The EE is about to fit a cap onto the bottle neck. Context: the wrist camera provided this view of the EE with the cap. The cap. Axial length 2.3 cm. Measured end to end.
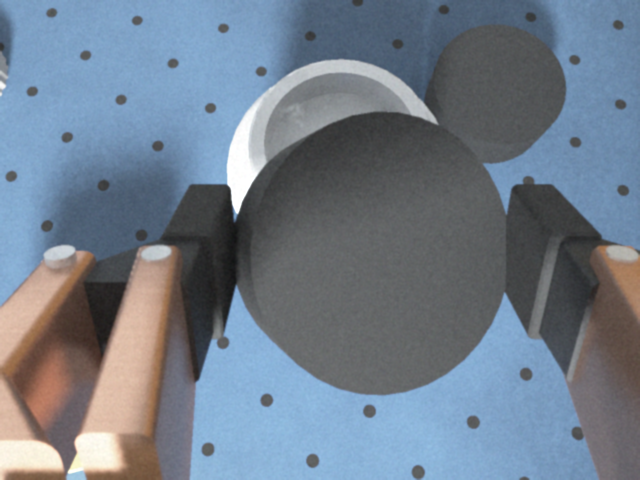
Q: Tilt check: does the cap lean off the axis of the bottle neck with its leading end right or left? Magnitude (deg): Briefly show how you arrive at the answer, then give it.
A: Leading end at (349, 248)
20 mm back along its center line: (384, 253)
If it were straight, that would be at (354, 228)
The difference has a component of 33.3 px right
At about 4.89 px/mm, that's 33.3 / 4.89 = 6.8 mm
Its back end leans asin(6.8 / 20) = 20° that way, so its leading end points left
=> Left, 20°
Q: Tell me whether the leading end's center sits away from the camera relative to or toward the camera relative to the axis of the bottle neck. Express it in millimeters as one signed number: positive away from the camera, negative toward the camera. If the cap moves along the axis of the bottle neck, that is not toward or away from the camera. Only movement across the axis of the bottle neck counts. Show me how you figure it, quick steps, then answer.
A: Leading end at (349, 248), bottle neck at (341, 142)
Gap along the axis ≈ 11.2 mm
Pushed straight on, it lands at (347, 257)
Its miss has a component of 113.2 px toward the camera
Scale that way ≈ 3.58 px/mm
Offset = 113.2 / 3.58 = 31.6 mm
=> -31.6
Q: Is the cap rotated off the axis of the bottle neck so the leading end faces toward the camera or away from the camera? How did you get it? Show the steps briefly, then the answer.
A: Leading end at (349, 248)
20 mm back along its center line: (384, 253)
If it were straight, that would be at (354, 228)
The difference has a component of 18.5 px toward the camera
At about 4.74 px/mm, that's 18.5 / 4.74 = 3.9 mm
Its back end leans asin(3.9 / 20) = 11° that way, so its leading end points away from the camera
=> Away
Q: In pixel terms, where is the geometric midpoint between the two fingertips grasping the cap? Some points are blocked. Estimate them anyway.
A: (369, 232)
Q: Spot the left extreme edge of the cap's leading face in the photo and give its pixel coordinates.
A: (233, 231)
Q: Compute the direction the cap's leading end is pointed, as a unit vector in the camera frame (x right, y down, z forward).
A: [-0.31, -0.02, 0.95]
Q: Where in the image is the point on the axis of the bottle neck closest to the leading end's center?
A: (342, 124)
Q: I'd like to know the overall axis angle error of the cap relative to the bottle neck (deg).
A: 23°
